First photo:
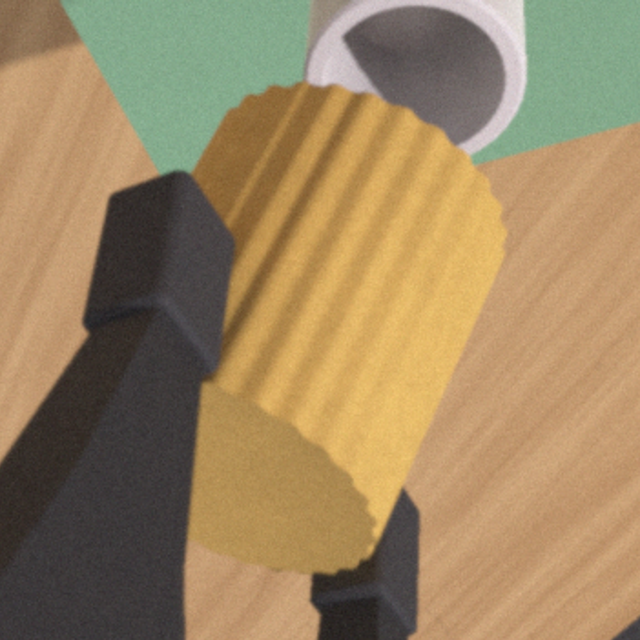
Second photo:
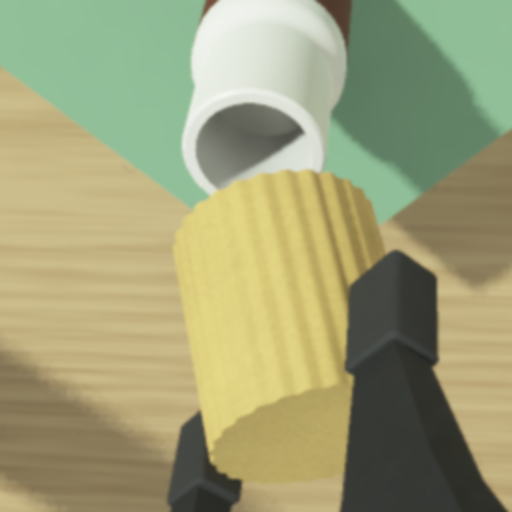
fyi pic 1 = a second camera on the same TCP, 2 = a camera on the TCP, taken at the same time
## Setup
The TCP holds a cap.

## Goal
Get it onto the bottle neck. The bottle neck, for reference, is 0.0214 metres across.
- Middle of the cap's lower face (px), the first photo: (356, 202)
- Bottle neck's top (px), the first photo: (413, 84)
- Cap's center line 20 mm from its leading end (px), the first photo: (270, 369)
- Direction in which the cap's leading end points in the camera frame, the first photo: [0.41, -0.80, 0.44]
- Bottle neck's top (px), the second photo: (253, 155)
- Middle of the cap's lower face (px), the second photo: (274, 238)
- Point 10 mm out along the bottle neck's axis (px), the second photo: (246, 197)
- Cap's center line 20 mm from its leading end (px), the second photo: (302, 359)
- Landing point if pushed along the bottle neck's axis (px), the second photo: (283, 174)
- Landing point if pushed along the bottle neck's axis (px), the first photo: (362, 104)
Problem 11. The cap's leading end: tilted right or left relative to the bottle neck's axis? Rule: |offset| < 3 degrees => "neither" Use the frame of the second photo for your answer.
Left
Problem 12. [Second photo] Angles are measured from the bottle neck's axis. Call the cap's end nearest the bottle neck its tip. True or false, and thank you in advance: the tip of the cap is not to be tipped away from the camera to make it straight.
False
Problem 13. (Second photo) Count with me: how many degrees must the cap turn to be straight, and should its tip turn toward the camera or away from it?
12 degrees, away from the camera.
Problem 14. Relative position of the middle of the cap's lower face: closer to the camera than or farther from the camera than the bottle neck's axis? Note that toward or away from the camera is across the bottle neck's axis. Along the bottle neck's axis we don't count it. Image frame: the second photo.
Farther
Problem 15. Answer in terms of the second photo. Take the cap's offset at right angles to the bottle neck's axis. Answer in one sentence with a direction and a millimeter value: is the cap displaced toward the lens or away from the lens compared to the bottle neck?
It is displaced 2.6 mm away from the lens.
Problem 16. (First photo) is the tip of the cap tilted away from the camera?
no
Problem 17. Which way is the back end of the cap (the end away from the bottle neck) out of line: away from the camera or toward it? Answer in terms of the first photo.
Away from the camera
